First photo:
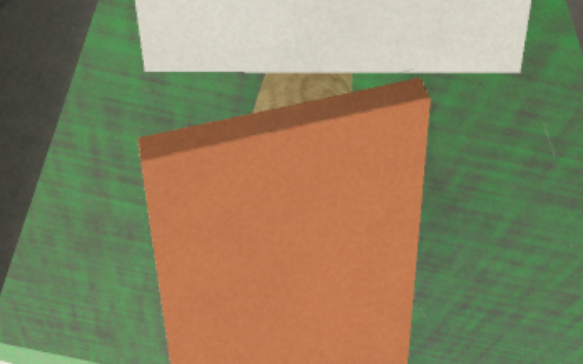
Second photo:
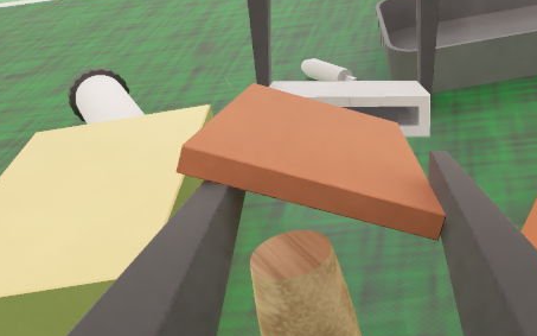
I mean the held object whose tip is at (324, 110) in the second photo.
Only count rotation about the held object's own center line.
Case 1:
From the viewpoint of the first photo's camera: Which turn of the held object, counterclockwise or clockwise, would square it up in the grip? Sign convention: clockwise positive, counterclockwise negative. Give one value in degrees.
16.1

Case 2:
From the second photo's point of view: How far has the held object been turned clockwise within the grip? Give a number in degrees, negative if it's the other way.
16.1

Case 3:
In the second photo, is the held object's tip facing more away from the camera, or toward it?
Away

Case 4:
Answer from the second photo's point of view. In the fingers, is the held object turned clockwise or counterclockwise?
Clockwise

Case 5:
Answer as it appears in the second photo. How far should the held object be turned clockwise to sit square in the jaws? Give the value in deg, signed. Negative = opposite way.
-16.1
